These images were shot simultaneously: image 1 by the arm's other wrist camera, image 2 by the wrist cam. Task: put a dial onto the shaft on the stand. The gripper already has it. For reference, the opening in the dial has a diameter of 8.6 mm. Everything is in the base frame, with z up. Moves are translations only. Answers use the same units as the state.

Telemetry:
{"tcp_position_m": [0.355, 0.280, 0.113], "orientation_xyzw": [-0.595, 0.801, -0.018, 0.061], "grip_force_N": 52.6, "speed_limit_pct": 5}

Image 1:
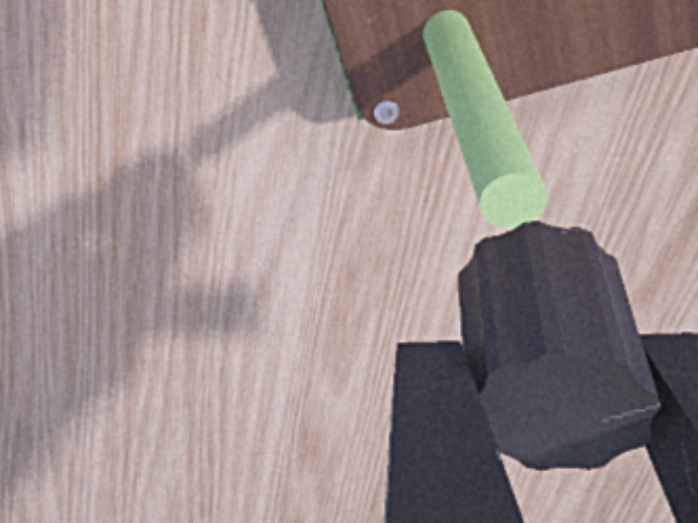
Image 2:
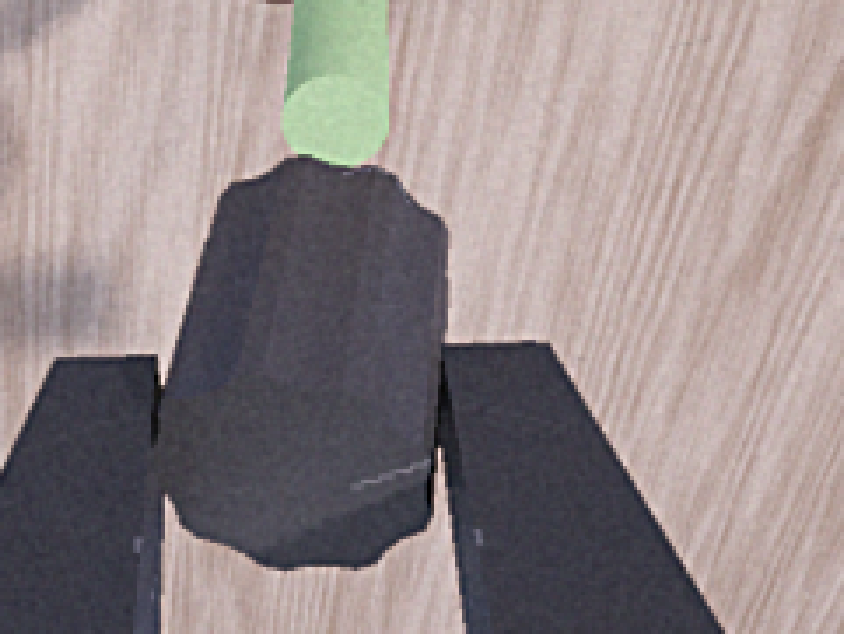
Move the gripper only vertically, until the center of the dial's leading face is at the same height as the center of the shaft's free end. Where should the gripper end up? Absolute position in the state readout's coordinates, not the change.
[0.355, 0.280, 0.098]
